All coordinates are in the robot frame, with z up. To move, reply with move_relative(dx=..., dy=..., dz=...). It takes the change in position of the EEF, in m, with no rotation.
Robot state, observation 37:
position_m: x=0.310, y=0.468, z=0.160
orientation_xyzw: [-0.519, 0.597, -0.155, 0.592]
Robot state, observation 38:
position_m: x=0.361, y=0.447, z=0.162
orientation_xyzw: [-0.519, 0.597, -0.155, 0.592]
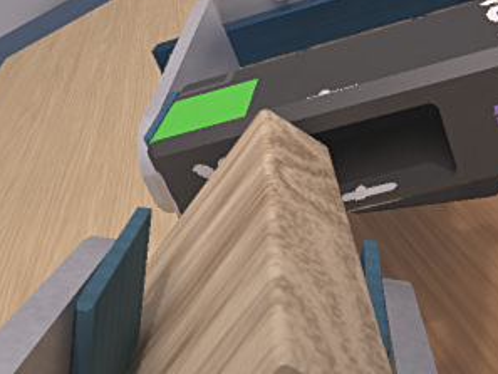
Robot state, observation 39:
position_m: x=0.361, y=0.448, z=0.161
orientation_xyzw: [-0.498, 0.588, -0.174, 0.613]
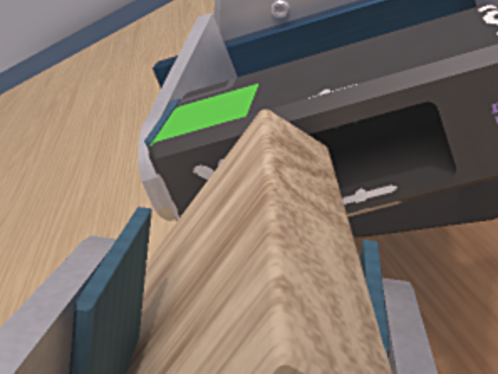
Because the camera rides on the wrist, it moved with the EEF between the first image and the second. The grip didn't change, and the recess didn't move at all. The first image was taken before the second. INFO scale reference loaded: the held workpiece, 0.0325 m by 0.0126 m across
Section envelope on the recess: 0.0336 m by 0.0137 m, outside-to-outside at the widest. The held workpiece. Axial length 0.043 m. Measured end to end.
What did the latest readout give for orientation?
[-0.498, 0.588, -0.174, 0.613]
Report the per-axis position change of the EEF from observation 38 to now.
x=0.000, y=0.001, z=-0.001
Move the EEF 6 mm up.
move_relative(dx=0.000, dy=0.000, dz=0.006)
